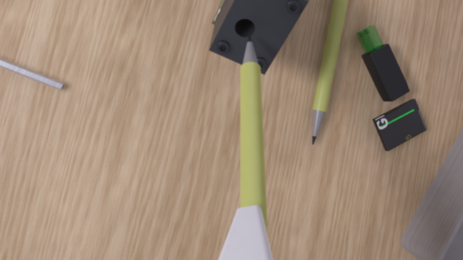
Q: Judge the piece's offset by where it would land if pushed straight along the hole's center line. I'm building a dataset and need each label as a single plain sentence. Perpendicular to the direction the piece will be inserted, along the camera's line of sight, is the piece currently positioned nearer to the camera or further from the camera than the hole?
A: It is positioned further from the camera.
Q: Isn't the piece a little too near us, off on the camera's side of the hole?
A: No
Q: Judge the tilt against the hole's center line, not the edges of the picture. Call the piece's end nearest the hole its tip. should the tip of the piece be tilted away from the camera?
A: yes
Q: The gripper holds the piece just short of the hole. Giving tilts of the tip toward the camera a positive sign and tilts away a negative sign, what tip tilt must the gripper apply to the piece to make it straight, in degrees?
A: -17.2°
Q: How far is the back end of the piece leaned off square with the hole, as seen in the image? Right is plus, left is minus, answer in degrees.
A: 3.2°
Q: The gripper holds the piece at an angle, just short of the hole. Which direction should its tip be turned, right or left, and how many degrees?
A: Right, 3.2 degrees
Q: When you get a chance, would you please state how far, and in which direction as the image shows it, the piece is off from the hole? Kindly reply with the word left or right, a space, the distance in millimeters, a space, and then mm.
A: right 2.5 mm
